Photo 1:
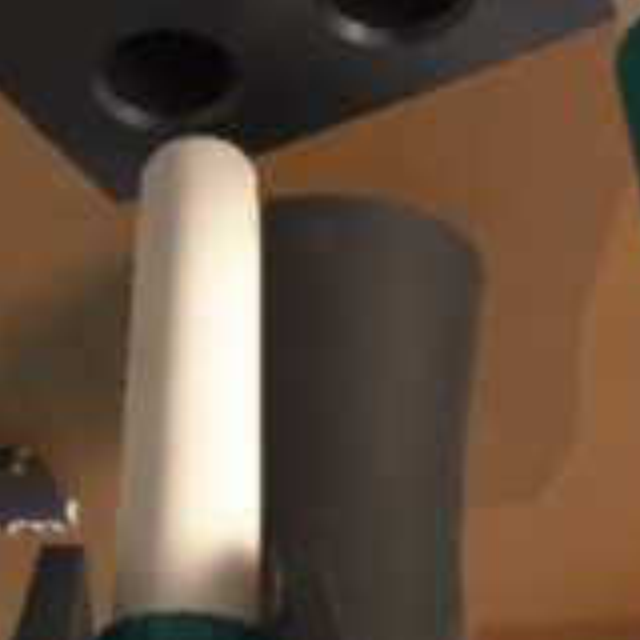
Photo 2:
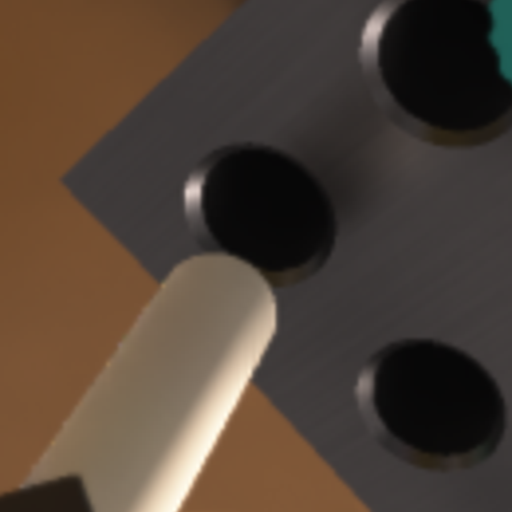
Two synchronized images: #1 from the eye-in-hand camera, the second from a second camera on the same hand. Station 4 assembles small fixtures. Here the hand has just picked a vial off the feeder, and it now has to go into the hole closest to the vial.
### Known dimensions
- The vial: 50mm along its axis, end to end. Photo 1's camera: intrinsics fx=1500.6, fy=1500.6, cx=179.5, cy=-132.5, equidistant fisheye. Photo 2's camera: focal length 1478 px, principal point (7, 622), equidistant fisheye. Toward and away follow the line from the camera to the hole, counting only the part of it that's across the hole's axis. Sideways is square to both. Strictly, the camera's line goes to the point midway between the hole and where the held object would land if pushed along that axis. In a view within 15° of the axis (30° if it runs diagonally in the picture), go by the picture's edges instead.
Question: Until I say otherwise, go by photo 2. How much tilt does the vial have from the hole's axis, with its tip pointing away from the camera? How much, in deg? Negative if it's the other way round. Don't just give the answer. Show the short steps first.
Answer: If it were straight, the vial would be seen about 37° from end-on
It's seen about 33° from end-on
Its tail end leans 37 - 33 = 4° towards the camera, so its tip points away from the camera
Answer: +4
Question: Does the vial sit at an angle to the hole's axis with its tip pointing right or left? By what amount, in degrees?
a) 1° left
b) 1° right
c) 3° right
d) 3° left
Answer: d
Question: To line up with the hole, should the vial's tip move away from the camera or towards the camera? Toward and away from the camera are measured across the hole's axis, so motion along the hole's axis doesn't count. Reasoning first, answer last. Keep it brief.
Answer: Photo 2: tip at (223, 301), hole at (259, 216)
Photo 1: tip at (199, 172), hole at (168, 82)
Let g be the gap along the axis, d the offset away from photo 2's camera, and s the offset to the right in photo 2
s ≈ 1.7 mm
In photo 2 it looks 6.2 mm out along the axis: 0.55 g + 0.83 d - 0.01 s = 6.2
In photo 1 it looks 2.5 mm across the axis (right is positive): 0.7 d + 0.71 s = 2.5
Solving: g = 8.5 mm, d = 1.8 mm
Answer: Towards
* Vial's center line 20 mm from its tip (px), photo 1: (192, 401)
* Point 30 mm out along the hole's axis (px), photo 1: (152, 433)
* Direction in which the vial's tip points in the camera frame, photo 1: [0.03, -0.58, 0.82]
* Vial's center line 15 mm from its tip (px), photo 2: (152, 414)
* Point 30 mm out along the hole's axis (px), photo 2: (79, 438)
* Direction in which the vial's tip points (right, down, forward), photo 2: [0.40, -0.63, 0.67]
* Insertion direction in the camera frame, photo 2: [0.47, -0.63, 0.62]
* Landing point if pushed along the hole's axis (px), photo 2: (265, 247)
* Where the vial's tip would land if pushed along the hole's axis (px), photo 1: (201, 84)
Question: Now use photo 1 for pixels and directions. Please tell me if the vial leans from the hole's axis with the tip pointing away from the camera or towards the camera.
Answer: Away
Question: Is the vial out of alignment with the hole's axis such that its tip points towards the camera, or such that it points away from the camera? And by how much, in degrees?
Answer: 5° away
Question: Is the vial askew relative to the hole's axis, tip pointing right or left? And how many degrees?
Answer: 0°
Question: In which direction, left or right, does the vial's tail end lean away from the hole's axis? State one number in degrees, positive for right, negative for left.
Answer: 0
